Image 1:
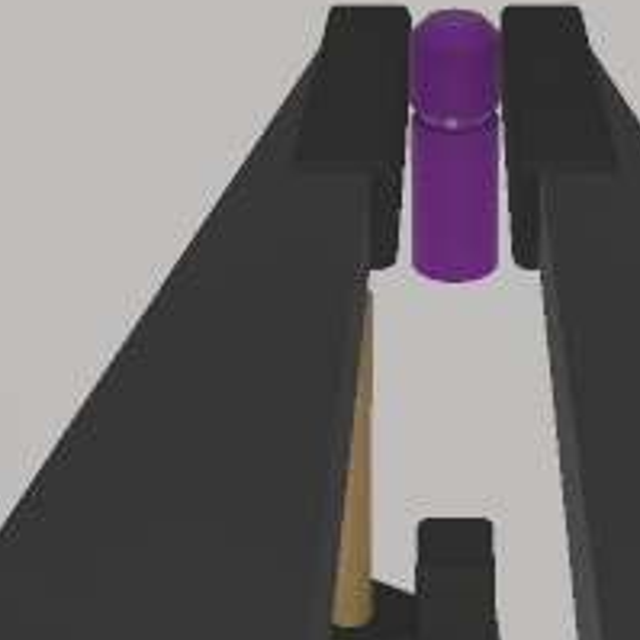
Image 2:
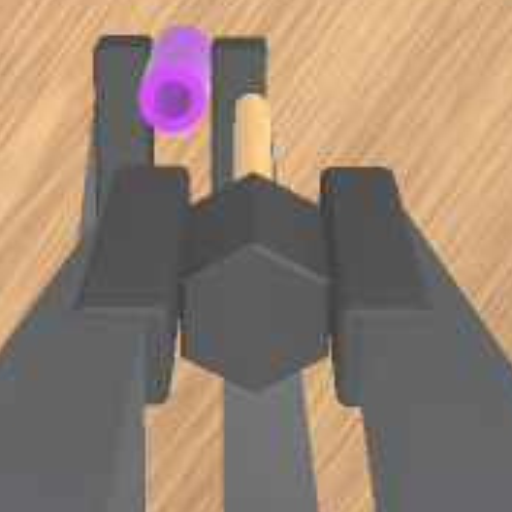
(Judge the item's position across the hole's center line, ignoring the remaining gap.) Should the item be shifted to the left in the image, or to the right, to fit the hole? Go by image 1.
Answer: It should be shifted to the right.
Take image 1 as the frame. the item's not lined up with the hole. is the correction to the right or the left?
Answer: to the right
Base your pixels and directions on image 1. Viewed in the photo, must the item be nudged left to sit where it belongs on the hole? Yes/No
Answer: No
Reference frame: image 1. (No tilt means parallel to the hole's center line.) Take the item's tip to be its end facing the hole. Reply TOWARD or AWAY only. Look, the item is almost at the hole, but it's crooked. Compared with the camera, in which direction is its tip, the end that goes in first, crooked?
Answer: AWAY
